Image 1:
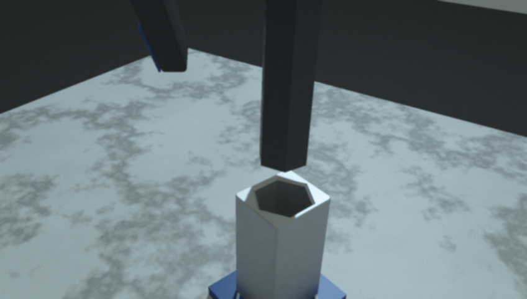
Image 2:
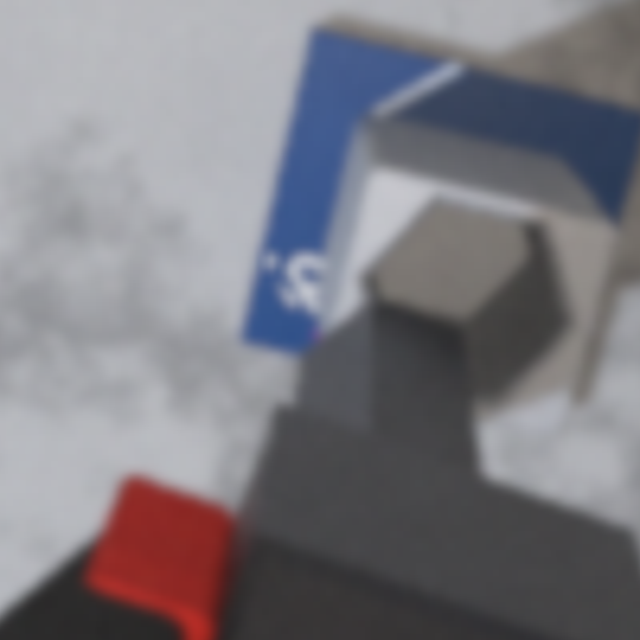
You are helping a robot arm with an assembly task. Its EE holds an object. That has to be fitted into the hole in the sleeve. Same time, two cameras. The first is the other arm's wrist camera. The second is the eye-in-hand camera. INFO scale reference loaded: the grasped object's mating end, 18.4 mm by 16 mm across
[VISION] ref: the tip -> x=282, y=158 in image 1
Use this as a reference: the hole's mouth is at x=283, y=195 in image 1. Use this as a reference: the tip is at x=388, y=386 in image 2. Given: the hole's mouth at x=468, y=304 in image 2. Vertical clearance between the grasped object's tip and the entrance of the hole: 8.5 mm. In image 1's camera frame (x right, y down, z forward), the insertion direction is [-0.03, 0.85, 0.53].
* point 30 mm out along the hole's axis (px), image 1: x=288, y=119
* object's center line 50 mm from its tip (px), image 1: x=291, y=15
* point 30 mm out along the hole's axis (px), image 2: x=489, y=367
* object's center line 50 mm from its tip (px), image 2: x=390, y=533
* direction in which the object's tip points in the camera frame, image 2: [0.00, -0.33, 0.94]
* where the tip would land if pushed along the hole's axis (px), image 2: x=386, y=368
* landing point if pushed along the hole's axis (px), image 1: x=281, y=178
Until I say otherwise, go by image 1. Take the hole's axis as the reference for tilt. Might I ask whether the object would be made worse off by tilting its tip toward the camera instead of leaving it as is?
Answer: Yes
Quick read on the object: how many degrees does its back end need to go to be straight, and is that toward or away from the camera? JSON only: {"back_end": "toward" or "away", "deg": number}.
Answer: {"back_end": "toward", "deg": 2.0}
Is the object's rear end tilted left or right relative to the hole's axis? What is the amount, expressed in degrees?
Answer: right, 0.3 degrees
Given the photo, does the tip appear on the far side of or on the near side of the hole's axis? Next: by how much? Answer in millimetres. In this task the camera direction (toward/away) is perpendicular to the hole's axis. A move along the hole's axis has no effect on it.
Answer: far side, 10.4 mm
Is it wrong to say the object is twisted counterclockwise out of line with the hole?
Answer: Yes
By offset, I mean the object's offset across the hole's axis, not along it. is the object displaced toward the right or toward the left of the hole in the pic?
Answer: toward the left
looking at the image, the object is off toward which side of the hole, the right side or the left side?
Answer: the left side
